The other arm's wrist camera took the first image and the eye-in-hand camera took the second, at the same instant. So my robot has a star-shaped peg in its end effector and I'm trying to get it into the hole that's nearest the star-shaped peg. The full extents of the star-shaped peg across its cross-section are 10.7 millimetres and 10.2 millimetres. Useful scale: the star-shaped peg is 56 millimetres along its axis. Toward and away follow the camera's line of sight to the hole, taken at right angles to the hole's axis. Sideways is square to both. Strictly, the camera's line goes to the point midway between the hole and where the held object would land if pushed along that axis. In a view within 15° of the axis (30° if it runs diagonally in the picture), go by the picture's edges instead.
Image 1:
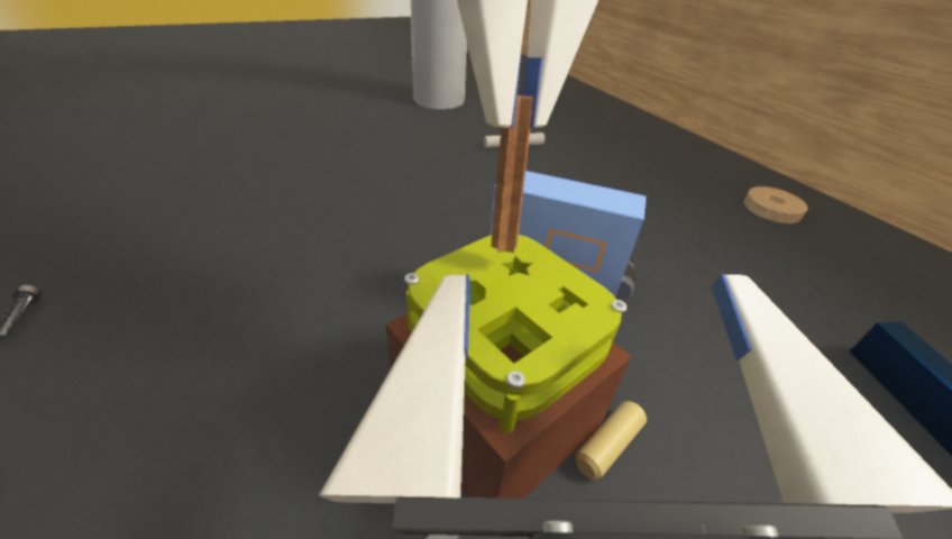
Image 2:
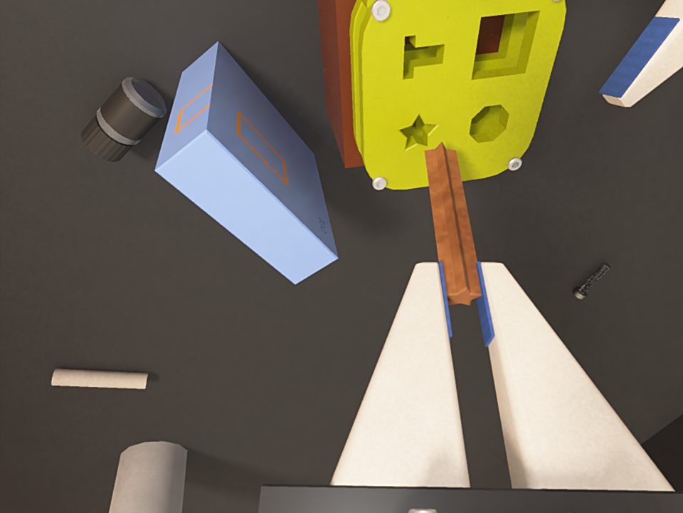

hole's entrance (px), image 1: [517, 266]
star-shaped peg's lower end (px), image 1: [504, 249]
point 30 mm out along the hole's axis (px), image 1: [526, 202]
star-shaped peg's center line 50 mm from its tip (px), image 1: [517, 115]
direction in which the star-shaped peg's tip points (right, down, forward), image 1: [-0.07, 0.92, 0.40]
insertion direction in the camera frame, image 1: [-0.05, 0.77, 0.64]
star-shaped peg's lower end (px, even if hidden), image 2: [439, 153]
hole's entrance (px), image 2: [418, 133]
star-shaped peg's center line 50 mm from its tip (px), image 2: [458, 278]
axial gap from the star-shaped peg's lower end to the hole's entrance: 8.8 mm
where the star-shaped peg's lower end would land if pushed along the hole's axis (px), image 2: [431, 140]
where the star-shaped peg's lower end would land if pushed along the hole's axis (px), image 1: [502, 266]

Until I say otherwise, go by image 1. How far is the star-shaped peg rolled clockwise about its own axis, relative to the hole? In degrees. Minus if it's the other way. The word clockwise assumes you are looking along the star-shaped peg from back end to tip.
1

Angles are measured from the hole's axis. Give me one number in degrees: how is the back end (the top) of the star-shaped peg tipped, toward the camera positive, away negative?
-16°

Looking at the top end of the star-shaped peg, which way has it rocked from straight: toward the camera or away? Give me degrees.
Away from the camera, 16°

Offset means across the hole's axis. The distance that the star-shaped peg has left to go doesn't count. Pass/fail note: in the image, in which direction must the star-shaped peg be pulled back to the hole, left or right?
Right

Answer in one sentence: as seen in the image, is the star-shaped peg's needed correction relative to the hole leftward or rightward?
Its needed correction is rightward.

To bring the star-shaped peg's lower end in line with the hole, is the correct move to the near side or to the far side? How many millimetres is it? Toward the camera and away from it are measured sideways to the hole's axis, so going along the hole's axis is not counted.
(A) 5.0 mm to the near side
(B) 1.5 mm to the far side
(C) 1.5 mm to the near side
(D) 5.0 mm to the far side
B

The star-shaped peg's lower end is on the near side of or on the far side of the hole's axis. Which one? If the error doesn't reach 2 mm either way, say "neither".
neither

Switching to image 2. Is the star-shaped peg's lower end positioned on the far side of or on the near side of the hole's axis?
far side
